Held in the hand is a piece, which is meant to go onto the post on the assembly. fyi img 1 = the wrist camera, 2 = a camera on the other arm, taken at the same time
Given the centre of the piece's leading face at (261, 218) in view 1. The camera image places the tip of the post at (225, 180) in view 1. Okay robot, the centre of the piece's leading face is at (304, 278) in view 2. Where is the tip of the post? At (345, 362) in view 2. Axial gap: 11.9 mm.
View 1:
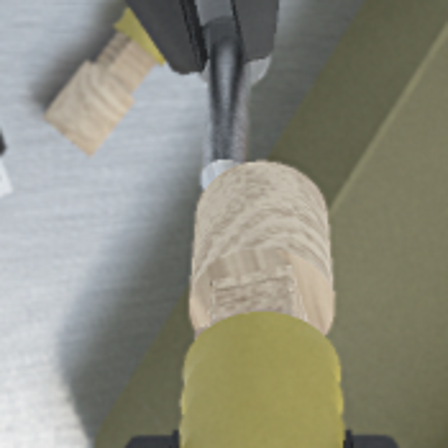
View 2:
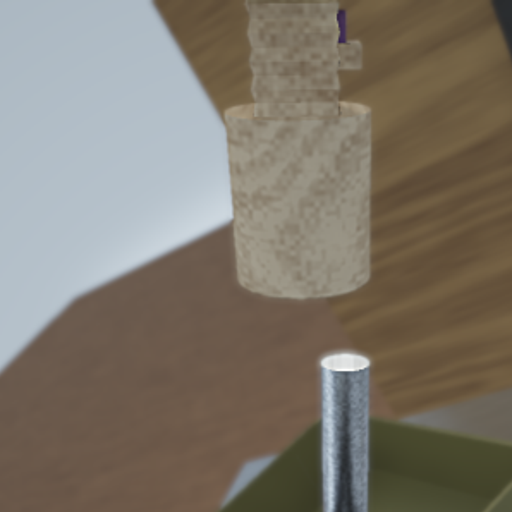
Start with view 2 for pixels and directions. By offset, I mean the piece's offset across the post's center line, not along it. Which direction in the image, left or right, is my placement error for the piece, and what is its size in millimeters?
Left, 5.4 mm
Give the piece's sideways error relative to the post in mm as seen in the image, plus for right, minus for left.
-5.4 mm
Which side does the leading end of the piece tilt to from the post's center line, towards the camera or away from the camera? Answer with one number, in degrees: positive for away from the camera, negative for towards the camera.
3
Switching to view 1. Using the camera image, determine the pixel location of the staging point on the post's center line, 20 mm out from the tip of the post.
(221, 267)
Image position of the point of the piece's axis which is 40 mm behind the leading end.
(261, 420)
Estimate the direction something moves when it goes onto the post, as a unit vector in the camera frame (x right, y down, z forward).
[0.00, -0.67, 0.74]
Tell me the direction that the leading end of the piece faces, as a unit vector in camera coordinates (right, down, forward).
[0.00, -0.63, 0.77]
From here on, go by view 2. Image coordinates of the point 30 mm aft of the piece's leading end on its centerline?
(293, 11)
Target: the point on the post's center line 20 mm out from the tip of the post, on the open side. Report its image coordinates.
(345, 212)
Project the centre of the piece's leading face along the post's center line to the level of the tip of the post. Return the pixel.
(306, 364)
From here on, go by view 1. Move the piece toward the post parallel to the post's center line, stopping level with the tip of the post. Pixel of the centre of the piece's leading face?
(261, 168)
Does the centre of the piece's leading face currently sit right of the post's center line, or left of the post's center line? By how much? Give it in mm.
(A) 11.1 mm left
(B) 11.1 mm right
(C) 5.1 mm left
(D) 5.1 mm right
D
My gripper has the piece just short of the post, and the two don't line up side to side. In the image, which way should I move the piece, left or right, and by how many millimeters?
Left, 5.1 mm
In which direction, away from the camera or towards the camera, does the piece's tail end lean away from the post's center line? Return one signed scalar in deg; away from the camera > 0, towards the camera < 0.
-3
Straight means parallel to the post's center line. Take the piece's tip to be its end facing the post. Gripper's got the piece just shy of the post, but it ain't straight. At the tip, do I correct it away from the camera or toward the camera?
Toward
